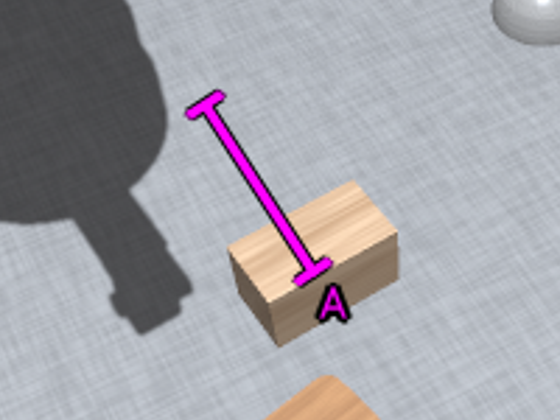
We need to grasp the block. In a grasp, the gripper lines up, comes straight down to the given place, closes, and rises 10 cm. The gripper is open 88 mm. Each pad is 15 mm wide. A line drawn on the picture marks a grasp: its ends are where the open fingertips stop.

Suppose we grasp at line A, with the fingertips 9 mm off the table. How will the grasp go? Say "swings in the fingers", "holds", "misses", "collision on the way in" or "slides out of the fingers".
collision on the way in
